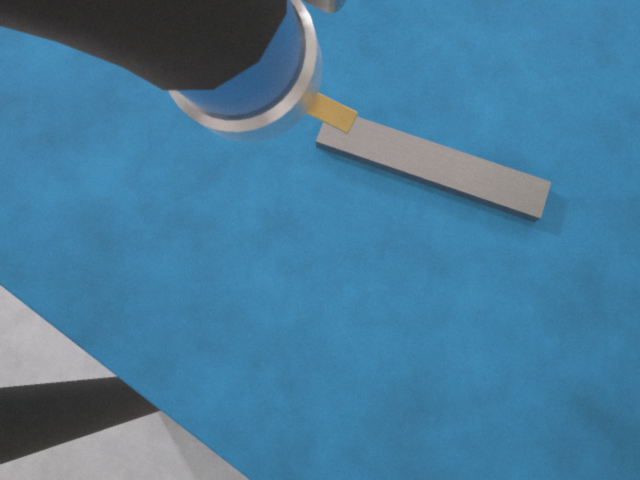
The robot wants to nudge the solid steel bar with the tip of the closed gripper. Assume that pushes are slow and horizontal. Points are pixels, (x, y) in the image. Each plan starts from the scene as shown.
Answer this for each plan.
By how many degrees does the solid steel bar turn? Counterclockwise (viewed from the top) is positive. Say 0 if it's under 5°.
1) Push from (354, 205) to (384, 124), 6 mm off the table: -23
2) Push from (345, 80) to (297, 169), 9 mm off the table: 24
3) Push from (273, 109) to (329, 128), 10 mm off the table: 0
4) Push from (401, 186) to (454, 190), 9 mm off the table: 0
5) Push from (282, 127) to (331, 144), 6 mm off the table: 0
